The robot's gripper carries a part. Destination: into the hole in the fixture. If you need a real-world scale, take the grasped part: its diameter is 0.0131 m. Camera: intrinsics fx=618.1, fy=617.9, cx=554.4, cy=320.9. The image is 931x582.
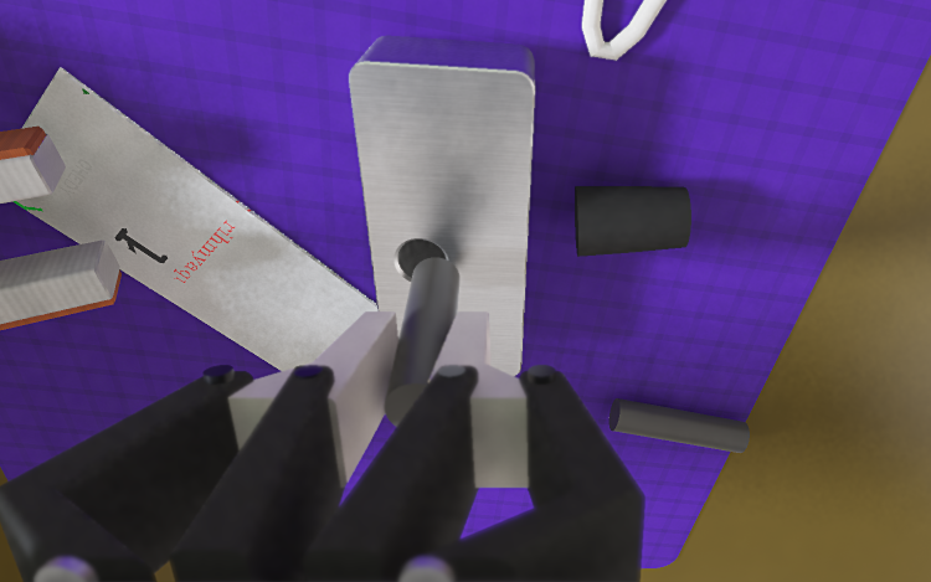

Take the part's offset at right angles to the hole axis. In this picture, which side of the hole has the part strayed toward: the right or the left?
It has strayed toward the right.
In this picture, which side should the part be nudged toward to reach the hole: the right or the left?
It should be nudged toward the left.
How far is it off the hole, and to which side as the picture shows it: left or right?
5.1 mm to the right
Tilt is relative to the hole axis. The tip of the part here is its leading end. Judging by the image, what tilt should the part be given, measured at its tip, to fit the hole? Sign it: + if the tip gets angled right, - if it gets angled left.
2°
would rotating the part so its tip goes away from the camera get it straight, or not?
no
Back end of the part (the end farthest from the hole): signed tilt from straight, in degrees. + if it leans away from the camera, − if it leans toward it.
-5°
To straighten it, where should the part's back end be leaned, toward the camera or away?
It should be leaned away from the camera.
